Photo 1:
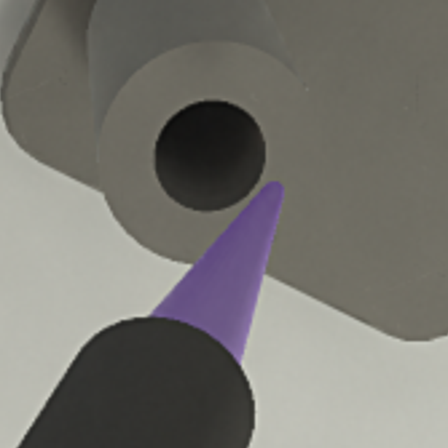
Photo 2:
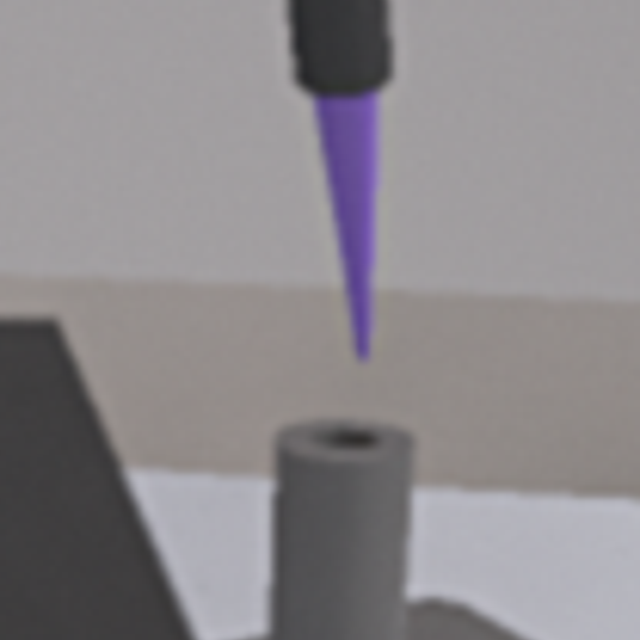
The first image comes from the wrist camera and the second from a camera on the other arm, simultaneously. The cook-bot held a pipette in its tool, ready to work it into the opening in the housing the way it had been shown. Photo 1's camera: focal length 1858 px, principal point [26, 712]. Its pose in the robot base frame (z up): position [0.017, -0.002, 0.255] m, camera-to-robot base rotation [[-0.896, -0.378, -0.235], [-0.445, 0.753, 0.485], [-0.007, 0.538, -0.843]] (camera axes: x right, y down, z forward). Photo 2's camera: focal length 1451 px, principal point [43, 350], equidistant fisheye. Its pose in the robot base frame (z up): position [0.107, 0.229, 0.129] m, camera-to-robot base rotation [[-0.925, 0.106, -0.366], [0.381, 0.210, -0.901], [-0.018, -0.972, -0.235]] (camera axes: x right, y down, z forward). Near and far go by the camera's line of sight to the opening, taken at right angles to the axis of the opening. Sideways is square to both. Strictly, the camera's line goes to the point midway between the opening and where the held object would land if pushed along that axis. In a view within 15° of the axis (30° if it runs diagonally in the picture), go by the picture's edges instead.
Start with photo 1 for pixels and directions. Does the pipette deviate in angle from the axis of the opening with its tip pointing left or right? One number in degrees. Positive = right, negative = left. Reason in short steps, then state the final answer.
Tip at [274, 191]
50 mm back along its center line: [154, 415]
If it were straight, that would be at [343, 387]
The difference has a component of 188.5 px left
At about 13.09 px/mm, that's 188.5 / 13.09 = 14.4 mm
Its back end leans asin(14.4 / 50) = 17° that way, so its tip points right
=> +17
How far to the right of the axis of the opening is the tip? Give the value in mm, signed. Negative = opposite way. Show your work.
Tip at [274, 191], opening at [209, 156]
Gap along the axis ≈ 12.7 mm
Pushed straight in, it lands at [261, 155]
Its miss has a component of 49.5 px right
Scale that way ≈ 9.73 px/mm
Offset = 49.5 / 9.73 = 5.1 mm
=> +5.1
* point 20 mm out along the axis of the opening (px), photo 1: [225, 215]
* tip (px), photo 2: [363, 358]
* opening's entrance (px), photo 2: [345, 439]
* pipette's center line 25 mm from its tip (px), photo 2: [354, 220]
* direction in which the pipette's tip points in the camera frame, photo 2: [0.15, 0.87, 0.47]
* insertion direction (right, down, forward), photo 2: [0.02, 0.97, 0.23]
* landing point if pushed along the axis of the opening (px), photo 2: [360, 431]
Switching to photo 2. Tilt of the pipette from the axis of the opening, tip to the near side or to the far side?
far side
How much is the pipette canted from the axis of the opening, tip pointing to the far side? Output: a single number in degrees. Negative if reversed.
+16
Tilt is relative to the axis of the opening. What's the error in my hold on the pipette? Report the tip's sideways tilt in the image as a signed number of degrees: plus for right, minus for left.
5°
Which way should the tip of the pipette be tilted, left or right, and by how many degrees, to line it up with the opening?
Left, 5 degrees
